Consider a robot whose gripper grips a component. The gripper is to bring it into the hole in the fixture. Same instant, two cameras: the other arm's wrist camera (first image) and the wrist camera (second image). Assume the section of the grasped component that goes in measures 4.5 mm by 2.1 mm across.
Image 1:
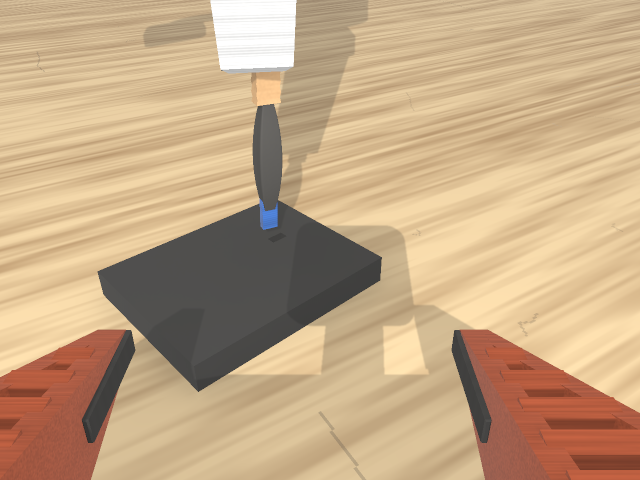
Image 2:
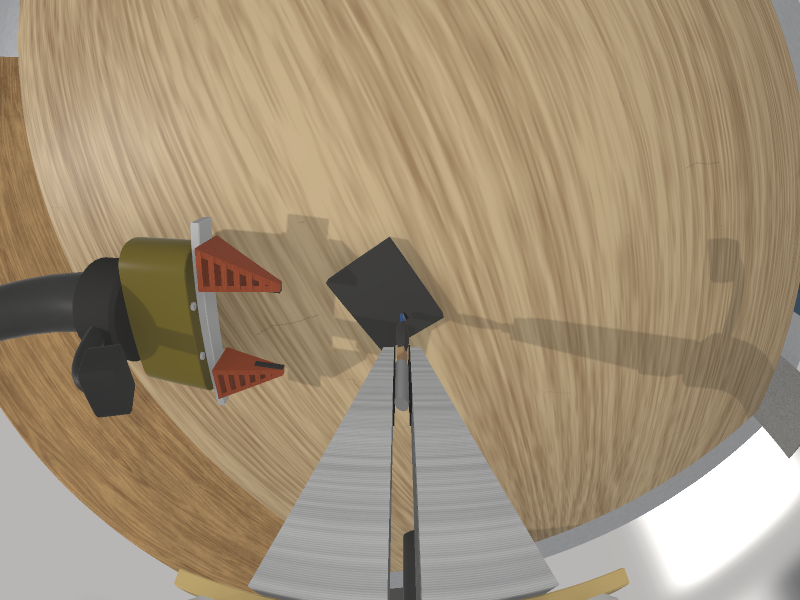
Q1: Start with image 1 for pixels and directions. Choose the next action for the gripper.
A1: Roll the component 16 deg anticlockwise, as seen from its rear end. Shift the component 2.2 mm to the right and 1.7 mm further from the camera. Then guide it straight in.

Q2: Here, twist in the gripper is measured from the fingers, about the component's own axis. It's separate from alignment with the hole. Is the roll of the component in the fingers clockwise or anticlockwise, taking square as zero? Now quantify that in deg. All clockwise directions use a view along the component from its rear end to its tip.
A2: Hard to tell from this view: probably between 7 deg anticlockwise and 36 deg anticlockwise. A closer look or another angle would help.
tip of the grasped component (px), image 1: (269, 226)
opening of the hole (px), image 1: (277, 237)
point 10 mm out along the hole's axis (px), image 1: (275, 207)
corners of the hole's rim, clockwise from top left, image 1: (267, 238), (280, 232), (286, 236), (273, 242)
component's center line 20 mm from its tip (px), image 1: (267, 163)
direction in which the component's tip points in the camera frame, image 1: [-0.03, 0.84, 0.55]
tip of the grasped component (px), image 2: (402, 316)
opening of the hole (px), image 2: (405, 316)
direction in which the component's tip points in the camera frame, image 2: [0.01, -0.45, 0.89]
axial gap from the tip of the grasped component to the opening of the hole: 5.0 mm
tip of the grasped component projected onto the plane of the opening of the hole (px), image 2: (402, 312)
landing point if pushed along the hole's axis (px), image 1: (269, 241)
